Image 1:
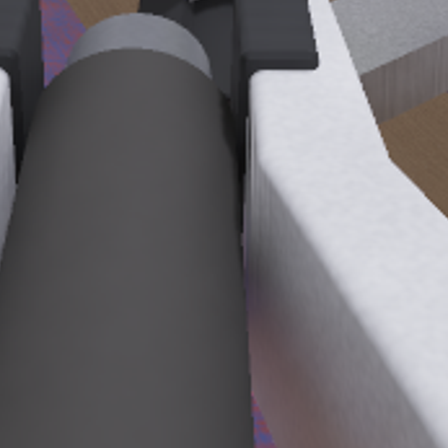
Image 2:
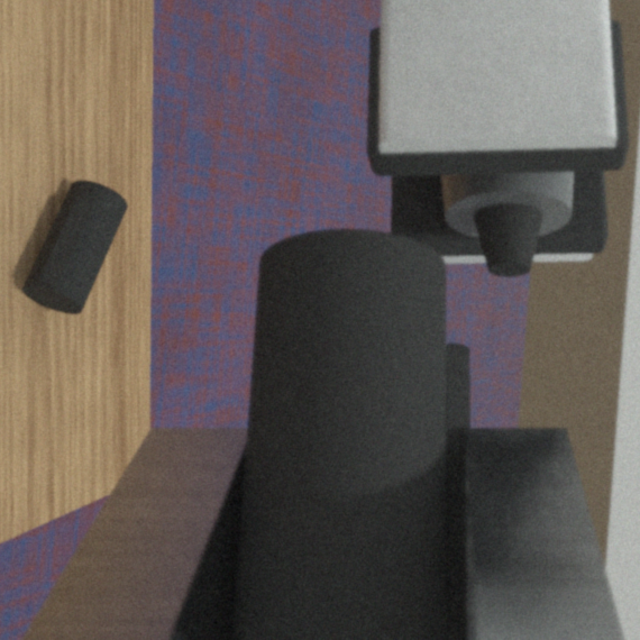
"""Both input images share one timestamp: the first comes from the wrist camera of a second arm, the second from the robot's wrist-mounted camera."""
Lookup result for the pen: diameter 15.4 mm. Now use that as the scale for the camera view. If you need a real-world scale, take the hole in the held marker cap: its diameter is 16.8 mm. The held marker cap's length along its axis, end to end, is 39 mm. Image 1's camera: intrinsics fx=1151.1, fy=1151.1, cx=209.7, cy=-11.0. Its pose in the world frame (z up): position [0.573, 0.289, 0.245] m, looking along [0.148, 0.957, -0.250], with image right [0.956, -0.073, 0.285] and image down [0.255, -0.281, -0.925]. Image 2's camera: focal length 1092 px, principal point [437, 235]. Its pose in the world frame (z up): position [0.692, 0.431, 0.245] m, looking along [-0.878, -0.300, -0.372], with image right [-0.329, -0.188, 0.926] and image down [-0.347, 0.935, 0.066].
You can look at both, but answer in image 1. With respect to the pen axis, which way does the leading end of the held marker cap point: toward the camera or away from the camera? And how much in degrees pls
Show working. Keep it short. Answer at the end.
Leading end at [202, 166]
30 mm back along its center line: [208, 30]
If it were straight, that would be at [200, 30]
The difference has a component of 0.2 px toward the camera
At about 6.65 px/mm, that's 0.2 / 6.65 = 0.0 mm
Its rear end leans asin(0.0 / 30) = 0° that way
Answer: 0°
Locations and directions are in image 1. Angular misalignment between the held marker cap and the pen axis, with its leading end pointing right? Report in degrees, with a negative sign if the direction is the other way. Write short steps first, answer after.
Leading end at [202, 166]
30 mm back along its center line: [208, 30]
If it were straight, that would be at [200, 30]
The difference has a component of 7.5 px right
At about 7.62 px/mm, that's 7.5 / 7.62 = 1.0 mm
Its rear end leans asin(1.0 / 30) = 2° that way, so its leading end points left
Answer: -2
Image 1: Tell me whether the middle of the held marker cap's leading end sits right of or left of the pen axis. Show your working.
Leading end at [202, 166], pen at [140, 44]
Gap along the axis ≈ 1.5 mm
Pushed straight on, it lands at [203, 175]
Its miss has a component of 65.5 px right
Scale that way ≈ 9.66 px/mm
Offset = 65.5 / 9.66 = 6.8 mm
Answer: Right
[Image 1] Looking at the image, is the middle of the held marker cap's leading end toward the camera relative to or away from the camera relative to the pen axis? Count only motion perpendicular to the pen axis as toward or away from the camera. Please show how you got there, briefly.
Image 1: leading end at [202, 166], pen at [140, 44]
Image 2: leading end at [353, 264], pen at [509, 269]
Let g be the gap along the axis, d the offset away from image 1's camera, and s the offset to the right in image 1
s ≈ 6.8 mm
In image 1 it looks -12.7 mm out along the axis: 0.5 g - 0.86 d + 0.05 s = -12.7
In image 2 it looks -0.9 mm out along the axis: 0.94 g - 0.34 s = -0.9
Solving: g = 1.5 mm, d = 16.0 mm
Answer: Away
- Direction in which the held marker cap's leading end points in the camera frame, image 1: [-0.02, 0.46, -0.89]
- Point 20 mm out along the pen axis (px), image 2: [514, 456]
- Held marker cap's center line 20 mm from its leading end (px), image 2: [346, 459]
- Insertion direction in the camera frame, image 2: [0.00, -0.93, 0.37]
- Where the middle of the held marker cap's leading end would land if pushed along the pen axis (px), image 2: [353, 251]
